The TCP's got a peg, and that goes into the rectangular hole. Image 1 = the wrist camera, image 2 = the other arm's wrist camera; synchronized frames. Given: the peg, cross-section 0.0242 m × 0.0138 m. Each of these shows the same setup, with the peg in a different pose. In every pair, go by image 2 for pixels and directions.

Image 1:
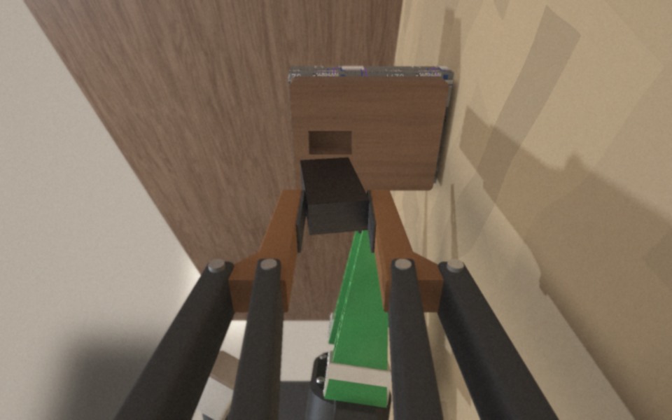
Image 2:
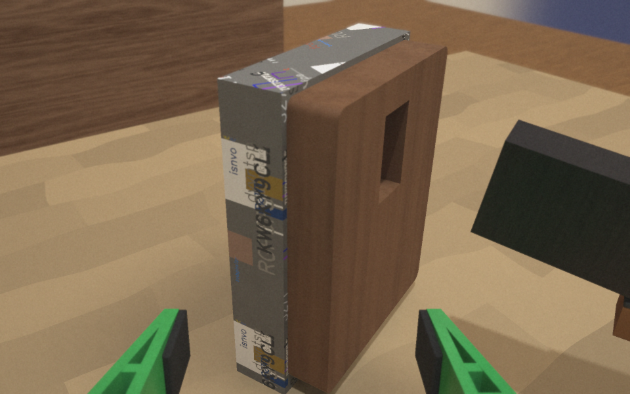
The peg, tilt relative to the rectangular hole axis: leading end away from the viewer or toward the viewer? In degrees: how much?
toward, 6 degrees
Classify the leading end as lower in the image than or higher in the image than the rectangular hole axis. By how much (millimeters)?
higher, 0.5 mm
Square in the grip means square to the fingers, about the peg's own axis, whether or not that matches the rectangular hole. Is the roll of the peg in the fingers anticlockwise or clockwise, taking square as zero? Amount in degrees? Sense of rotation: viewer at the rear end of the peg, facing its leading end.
0 degrees
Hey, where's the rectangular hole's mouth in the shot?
(393, 152)

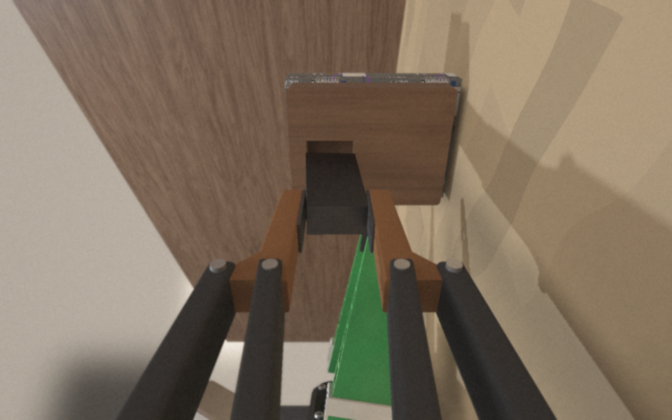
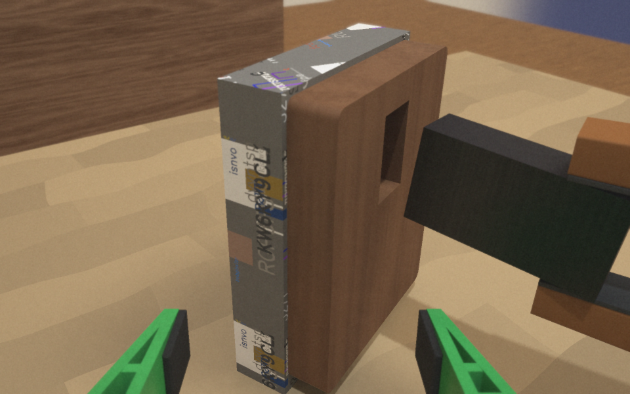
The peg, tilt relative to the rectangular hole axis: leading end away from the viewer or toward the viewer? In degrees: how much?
away, 3 degrees
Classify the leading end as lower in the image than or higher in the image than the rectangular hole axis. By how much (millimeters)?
lower, 1.0 mm
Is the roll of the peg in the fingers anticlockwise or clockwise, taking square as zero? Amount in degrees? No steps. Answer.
clockwise, 3 degrees
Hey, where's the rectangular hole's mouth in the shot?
(393, 152)

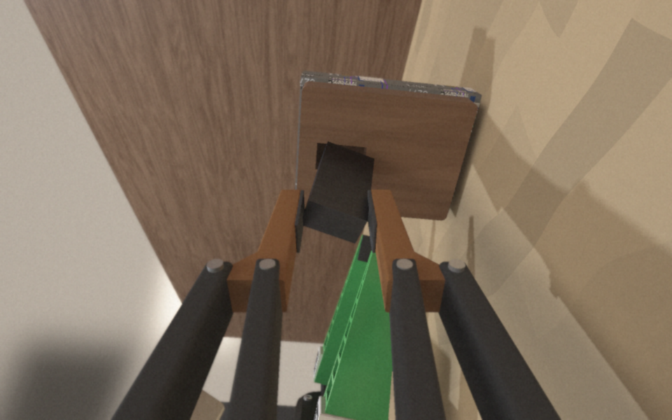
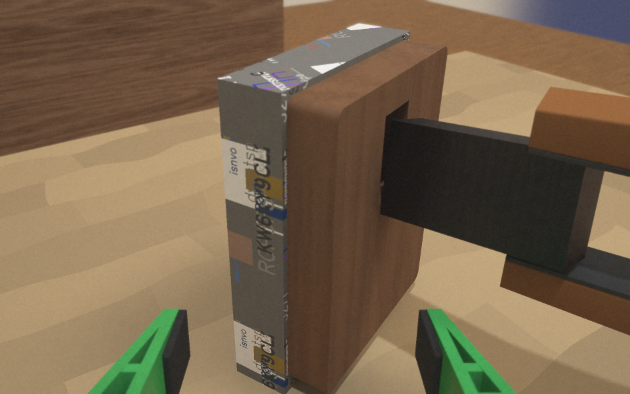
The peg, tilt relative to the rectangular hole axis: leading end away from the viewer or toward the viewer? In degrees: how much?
away, 13 degrees
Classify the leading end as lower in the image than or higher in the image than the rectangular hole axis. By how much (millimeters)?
lower, 2.7 mm
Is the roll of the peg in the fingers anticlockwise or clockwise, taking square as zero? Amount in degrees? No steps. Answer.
clockwise, 19 degrees
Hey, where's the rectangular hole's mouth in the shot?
(393, 152)
